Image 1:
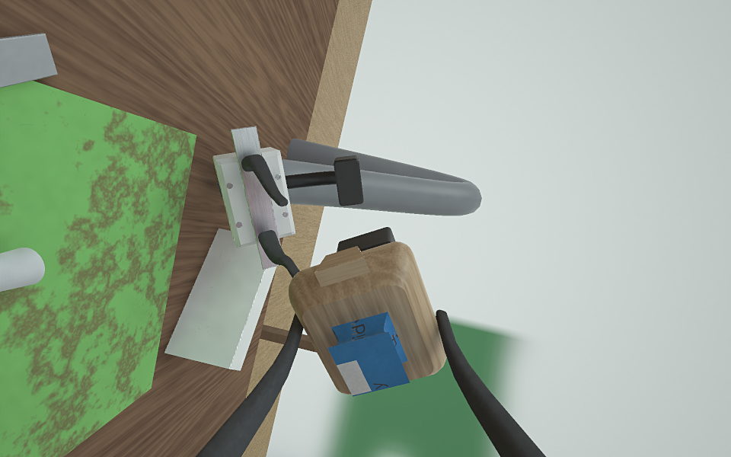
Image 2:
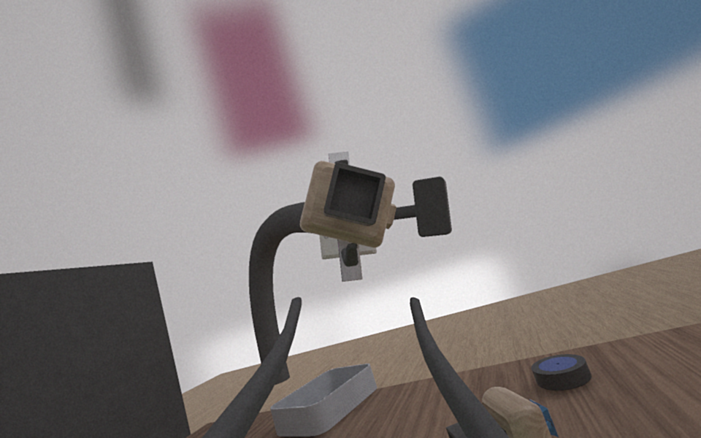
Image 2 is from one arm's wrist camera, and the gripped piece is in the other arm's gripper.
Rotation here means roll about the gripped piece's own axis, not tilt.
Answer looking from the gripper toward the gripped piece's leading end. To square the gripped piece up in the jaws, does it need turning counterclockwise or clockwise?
clockwise
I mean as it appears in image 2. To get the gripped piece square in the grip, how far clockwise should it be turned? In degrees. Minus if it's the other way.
-19
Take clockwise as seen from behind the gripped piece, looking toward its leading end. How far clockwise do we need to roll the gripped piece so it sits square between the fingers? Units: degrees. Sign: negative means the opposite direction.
+19
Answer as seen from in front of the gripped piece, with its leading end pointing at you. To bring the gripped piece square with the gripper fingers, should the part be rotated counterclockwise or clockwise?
counterclockwise
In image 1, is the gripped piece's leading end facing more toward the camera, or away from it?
away
